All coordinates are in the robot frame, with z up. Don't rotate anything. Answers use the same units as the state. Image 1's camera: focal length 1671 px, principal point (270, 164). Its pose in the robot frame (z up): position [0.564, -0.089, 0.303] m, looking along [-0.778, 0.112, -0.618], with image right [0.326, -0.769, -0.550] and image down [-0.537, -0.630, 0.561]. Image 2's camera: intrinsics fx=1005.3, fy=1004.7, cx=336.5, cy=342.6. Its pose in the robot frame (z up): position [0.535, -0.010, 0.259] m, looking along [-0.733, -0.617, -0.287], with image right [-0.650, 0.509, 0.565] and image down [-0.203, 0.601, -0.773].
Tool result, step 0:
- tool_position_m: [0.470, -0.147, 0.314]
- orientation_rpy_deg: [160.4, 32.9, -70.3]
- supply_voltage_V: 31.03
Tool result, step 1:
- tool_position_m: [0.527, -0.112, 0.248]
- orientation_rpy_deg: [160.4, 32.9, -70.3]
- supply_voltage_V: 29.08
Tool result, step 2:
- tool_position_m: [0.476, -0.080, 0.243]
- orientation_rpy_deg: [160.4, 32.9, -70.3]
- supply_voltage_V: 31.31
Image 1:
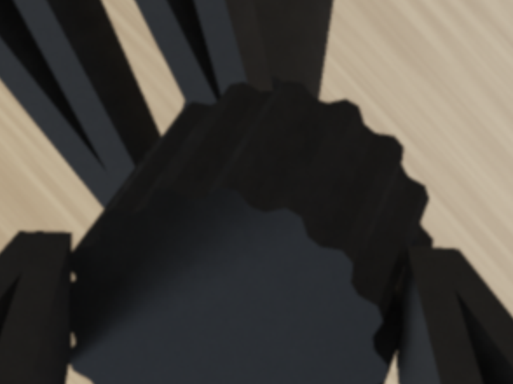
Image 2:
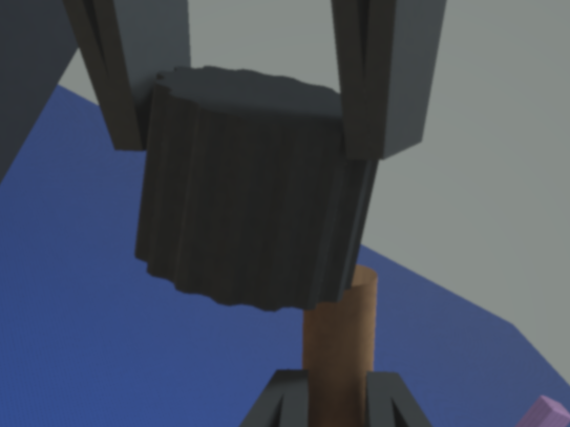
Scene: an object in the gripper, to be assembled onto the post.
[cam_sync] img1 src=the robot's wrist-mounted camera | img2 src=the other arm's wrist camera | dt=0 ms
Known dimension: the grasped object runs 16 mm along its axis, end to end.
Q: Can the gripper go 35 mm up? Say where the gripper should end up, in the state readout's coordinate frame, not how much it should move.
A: [0.476, -0.080, 0.278]

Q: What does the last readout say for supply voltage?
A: 31.31 V

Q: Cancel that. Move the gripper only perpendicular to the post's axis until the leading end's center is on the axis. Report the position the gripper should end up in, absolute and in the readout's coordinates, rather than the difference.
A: [0.466, -0.080, 0.248]
